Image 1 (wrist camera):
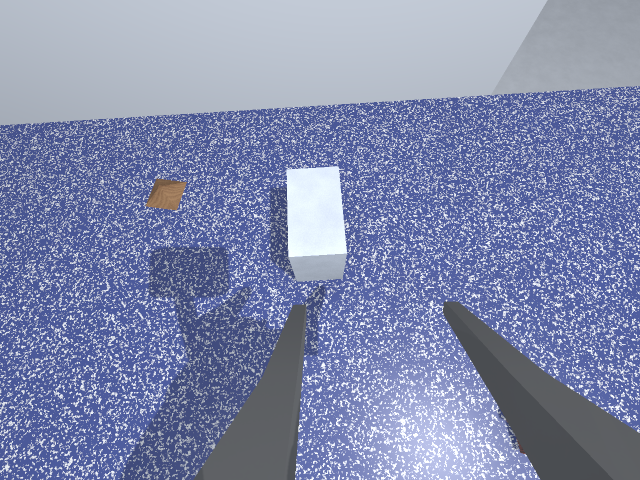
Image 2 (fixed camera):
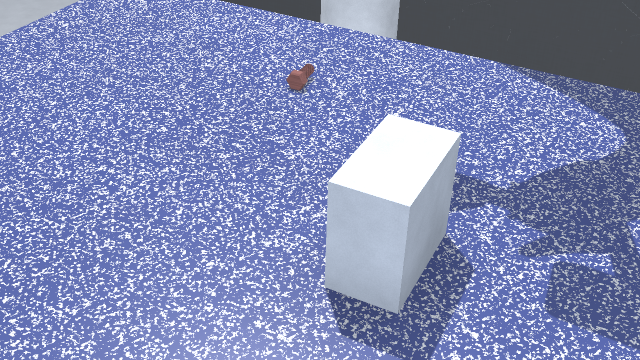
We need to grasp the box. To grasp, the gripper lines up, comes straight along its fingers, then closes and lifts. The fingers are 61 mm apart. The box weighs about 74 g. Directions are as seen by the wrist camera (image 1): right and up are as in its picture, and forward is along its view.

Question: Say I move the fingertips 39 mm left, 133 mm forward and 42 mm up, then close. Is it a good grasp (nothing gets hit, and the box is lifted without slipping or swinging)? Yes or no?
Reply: No

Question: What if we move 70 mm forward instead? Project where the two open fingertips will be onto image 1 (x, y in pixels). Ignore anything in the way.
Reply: (310, 286) and (402, 284)

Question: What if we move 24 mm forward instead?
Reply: (308, 299) and (425, 297)
